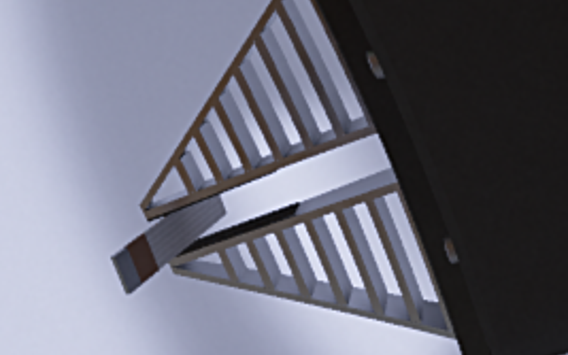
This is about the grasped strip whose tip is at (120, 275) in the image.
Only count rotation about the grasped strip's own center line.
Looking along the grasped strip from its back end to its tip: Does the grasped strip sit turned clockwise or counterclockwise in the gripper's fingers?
counterclockwise
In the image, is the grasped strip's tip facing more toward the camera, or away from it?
toward
